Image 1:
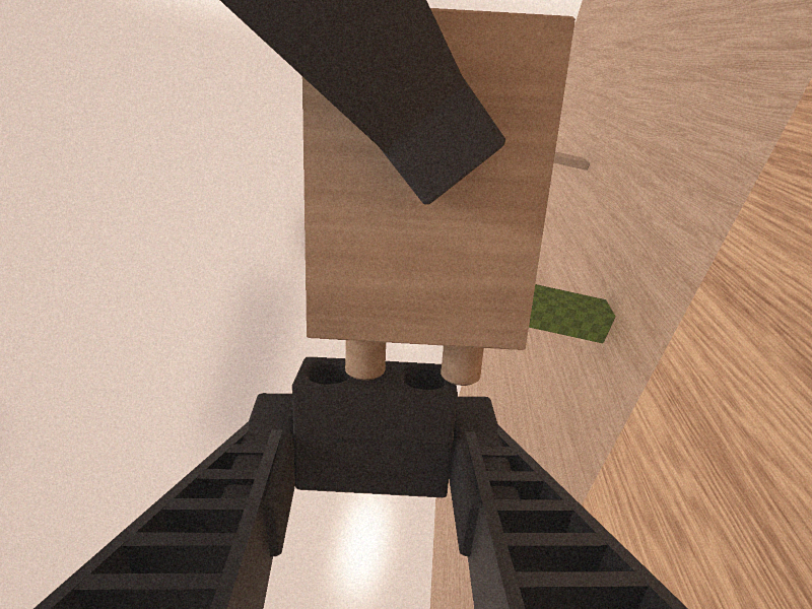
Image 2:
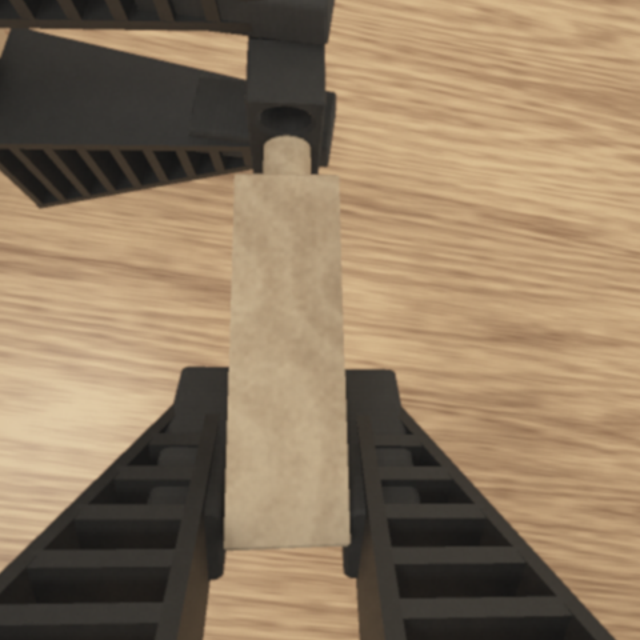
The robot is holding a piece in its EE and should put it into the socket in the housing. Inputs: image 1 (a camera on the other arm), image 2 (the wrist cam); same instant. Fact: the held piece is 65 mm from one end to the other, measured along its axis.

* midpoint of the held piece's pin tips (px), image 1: (412, 374)
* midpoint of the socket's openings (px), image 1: (377, 374)
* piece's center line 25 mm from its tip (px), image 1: (420, 257)
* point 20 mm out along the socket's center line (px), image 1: (380, 282)
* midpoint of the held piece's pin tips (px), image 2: (287, 169)
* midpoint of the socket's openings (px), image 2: (285, 150)
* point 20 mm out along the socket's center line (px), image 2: (283, 254)
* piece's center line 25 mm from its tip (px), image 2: (287, 295)
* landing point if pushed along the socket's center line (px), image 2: (287, 168)
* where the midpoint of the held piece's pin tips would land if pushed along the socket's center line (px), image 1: (412, 375)
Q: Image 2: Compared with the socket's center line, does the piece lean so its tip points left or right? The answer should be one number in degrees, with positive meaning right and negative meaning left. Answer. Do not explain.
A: -1
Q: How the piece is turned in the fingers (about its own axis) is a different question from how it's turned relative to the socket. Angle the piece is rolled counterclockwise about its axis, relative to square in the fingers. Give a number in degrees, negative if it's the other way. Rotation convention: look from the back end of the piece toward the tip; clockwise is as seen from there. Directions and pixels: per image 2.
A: 0
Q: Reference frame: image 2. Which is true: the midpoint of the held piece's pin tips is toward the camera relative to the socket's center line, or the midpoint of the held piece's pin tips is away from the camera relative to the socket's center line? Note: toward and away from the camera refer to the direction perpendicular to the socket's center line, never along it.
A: away
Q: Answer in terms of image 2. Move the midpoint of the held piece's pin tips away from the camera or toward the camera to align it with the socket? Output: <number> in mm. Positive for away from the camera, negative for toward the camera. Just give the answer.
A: -7.4
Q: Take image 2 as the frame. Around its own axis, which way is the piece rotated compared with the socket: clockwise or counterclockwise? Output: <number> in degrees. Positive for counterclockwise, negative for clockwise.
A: 0
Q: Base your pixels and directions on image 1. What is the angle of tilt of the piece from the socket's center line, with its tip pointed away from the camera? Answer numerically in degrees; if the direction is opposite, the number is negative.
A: -1
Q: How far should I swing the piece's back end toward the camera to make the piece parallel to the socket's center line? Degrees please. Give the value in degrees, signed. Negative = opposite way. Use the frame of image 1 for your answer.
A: +1
